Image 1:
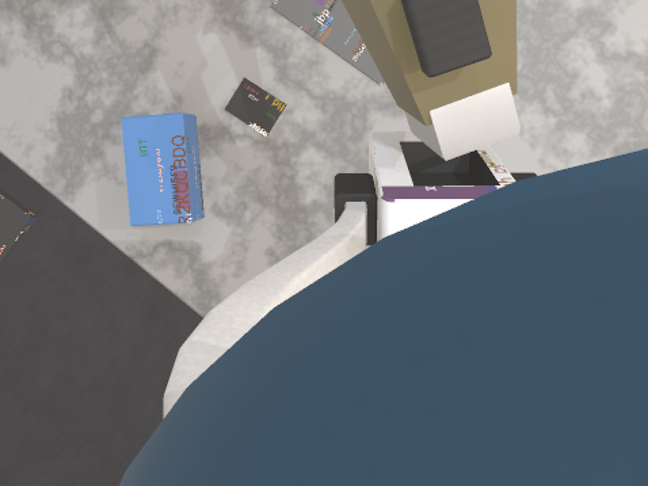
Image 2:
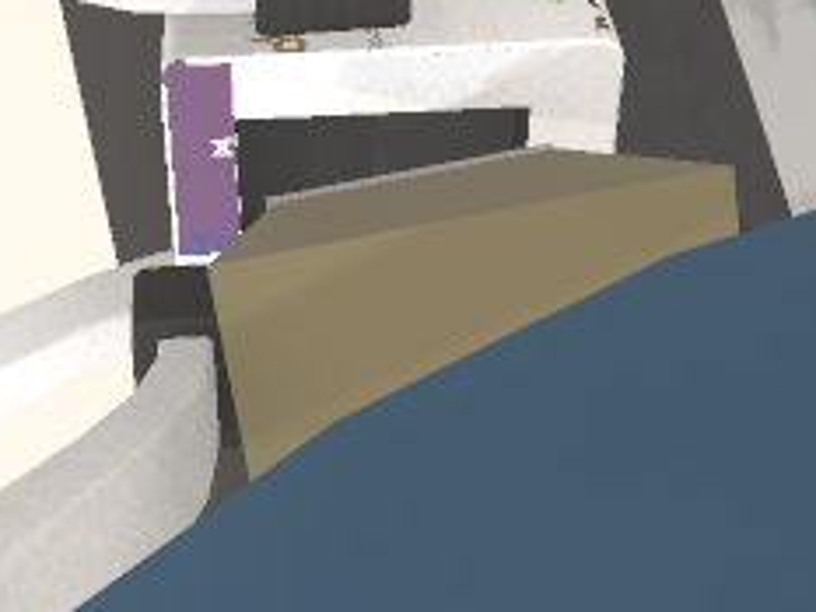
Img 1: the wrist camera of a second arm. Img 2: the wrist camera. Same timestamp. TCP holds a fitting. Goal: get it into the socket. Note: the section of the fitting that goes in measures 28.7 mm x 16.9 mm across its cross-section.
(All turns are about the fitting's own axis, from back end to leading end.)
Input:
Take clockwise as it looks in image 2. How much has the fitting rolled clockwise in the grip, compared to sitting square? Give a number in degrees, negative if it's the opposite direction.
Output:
-7
